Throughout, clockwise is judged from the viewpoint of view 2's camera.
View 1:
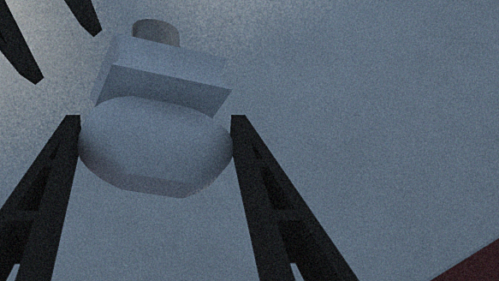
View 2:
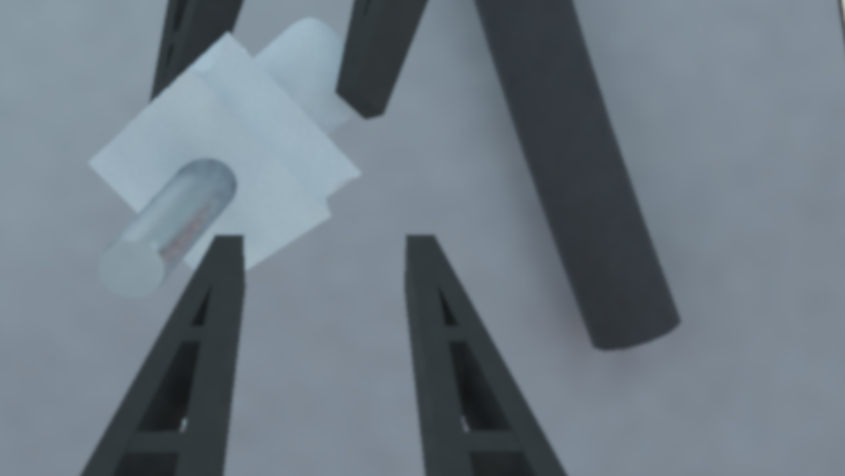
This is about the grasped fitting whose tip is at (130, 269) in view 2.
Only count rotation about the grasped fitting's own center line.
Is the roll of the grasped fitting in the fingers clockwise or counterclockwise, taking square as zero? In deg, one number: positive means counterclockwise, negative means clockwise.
18
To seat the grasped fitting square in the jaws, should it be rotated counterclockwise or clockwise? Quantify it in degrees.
18 degrees clockwise
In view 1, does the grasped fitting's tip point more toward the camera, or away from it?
Away
